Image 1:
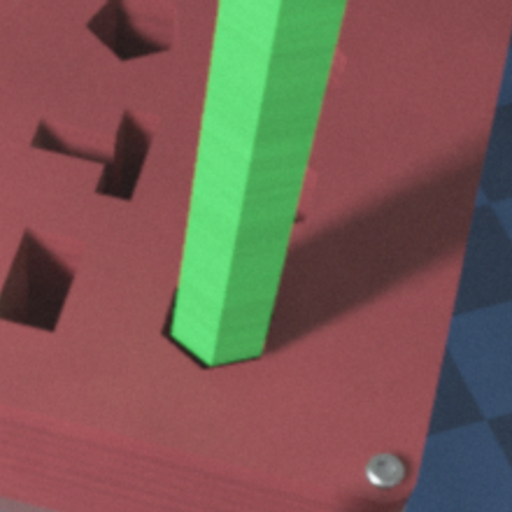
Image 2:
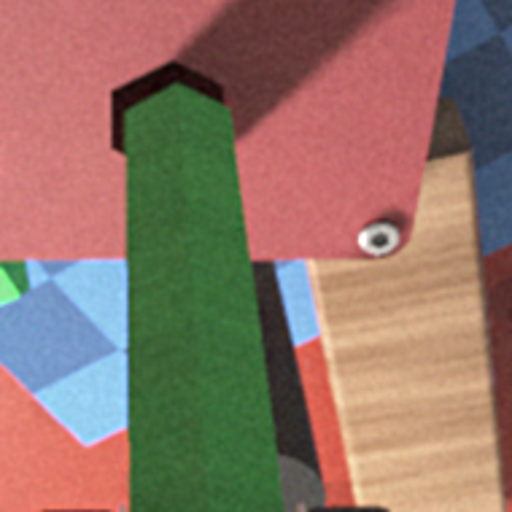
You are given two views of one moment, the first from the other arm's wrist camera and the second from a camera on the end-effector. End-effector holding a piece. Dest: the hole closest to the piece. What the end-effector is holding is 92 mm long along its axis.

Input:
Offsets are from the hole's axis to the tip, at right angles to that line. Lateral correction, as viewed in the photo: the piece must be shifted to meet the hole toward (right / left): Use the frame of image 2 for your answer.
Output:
Left
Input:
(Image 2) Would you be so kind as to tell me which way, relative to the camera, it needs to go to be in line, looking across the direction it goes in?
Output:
Toward the camera
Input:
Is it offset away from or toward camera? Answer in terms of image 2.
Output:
Away
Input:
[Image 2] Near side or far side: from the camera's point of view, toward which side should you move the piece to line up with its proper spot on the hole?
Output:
Near side
